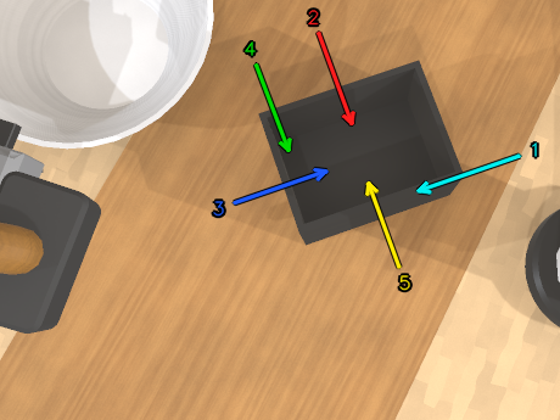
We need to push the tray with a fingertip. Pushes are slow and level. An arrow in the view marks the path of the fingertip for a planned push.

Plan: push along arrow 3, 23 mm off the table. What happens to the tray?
It slides along with almost no turn.
